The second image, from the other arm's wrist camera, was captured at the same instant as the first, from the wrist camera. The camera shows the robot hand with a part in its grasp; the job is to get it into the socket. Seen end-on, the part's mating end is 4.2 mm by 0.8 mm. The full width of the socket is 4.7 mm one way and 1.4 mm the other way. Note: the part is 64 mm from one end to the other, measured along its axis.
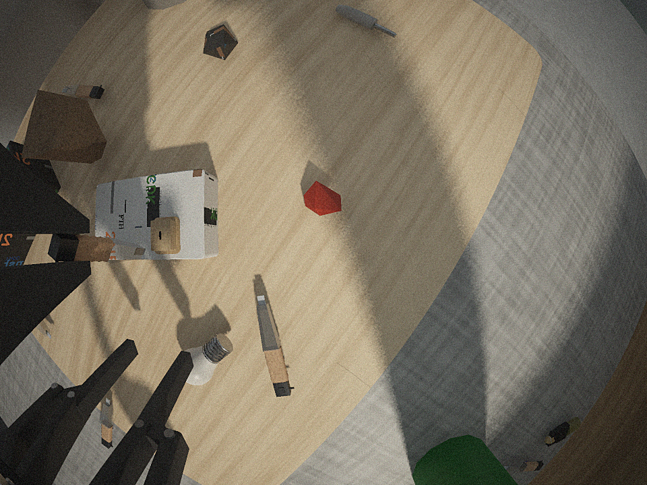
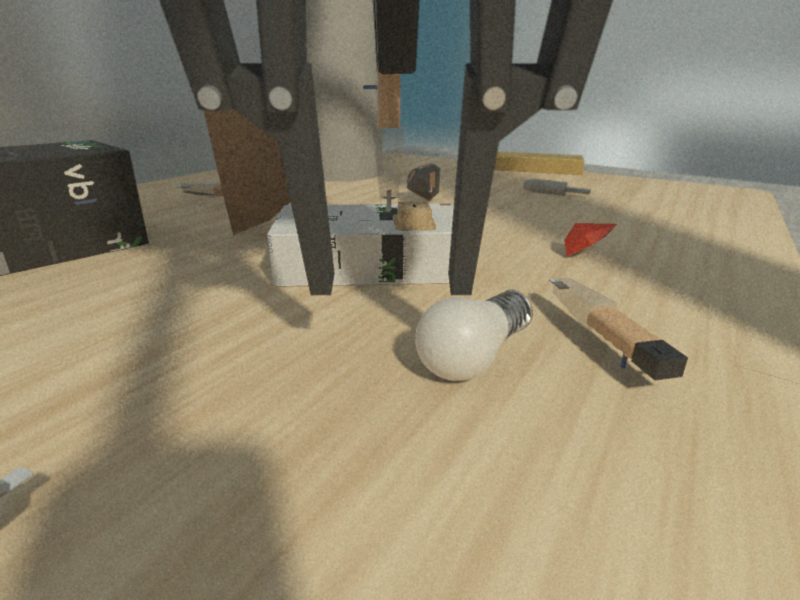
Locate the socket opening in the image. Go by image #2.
[414, 206]
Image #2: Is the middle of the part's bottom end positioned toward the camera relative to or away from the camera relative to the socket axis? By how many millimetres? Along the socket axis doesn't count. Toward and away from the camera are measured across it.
9 mm toward
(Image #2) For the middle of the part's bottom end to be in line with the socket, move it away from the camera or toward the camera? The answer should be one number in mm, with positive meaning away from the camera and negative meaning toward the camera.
9
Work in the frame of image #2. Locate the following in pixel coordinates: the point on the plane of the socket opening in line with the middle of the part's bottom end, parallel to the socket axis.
[389, 211]
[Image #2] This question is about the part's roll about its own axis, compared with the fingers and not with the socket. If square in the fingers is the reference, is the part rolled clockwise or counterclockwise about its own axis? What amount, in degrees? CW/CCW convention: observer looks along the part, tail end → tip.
Can't tell exactly from this view: probably between 50° clockwise and 20° clockwise. I'd look again from closer, or from another side.
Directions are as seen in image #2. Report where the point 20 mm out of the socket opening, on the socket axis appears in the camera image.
[415, 157]
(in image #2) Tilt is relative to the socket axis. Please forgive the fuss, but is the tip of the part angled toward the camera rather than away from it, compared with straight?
Yes
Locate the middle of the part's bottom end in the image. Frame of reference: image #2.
[389, 210]
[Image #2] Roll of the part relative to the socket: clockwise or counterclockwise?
clockwise
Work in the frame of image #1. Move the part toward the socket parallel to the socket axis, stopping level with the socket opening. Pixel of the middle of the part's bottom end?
[144, 251]
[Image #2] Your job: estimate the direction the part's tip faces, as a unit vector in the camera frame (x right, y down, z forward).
[-0.01, 0.93, 0.36]
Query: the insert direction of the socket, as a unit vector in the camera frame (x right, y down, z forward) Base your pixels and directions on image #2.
[-0.01, 0.91, 0.42]
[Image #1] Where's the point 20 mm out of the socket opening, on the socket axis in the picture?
[138, 234]
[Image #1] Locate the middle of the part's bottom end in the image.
[144, 251]
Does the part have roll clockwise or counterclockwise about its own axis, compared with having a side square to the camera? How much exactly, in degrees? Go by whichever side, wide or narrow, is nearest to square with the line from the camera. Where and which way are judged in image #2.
Unclear from this view: probably between 54° clockwise and 8° clockwise. A closer look or another angle would help.
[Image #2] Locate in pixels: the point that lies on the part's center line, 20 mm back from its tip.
[389, 159]
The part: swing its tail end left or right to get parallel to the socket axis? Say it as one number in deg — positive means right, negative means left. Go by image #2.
0
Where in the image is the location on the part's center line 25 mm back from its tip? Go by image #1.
[115, 250]
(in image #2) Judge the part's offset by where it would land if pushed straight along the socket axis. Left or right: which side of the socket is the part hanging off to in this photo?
left
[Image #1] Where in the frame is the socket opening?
[160, 235]
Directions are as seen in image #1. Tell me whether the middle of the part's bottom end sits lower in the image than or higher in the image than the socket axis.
lower
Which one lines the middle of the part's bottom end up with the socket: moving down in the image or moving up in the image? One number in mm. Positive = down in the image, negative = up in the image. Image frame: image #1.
-9
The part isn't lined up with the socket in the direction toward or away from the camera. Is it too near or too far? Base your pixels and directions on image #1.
Too far
